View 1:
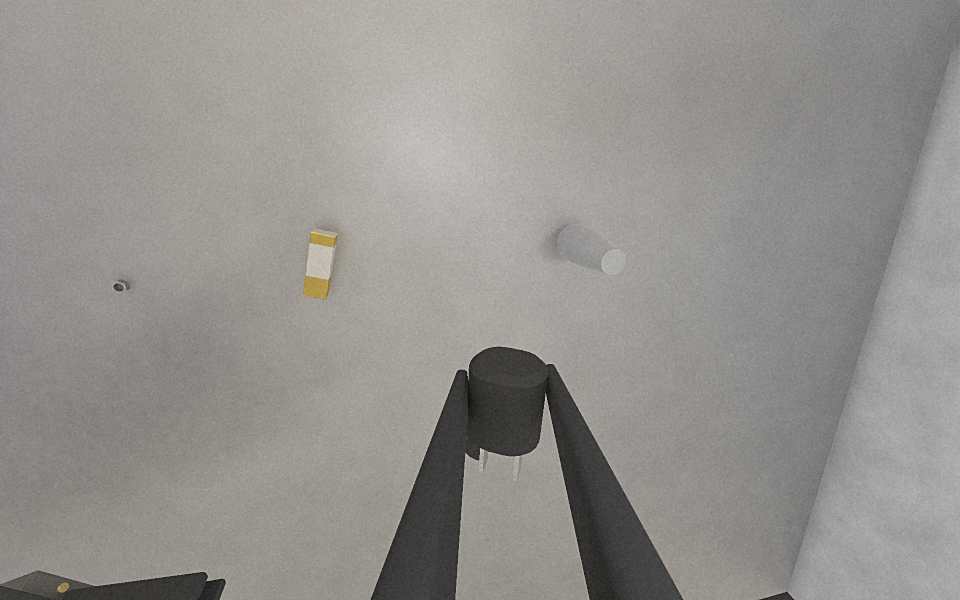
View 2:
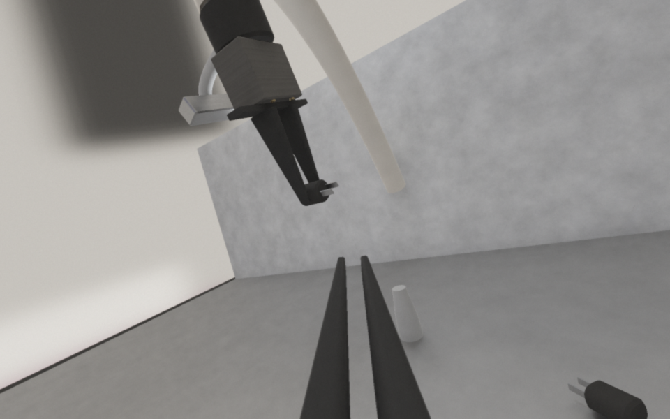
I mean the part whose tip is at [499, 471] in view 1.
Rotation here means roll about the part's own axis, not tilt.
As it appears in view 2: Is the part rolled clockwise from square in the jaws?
no
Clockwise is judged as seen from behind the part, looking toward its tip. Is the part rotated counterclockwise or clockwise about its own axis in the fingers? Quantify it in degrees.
clockwise, 16.3°
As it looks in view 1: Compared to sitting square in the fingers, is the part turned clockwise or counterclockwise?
clockwise
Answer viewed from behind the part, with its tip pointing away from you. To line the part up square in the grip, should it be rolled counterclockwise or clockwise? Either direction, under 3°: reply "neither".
counterclockwise
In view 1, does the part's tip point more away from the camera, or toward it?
away
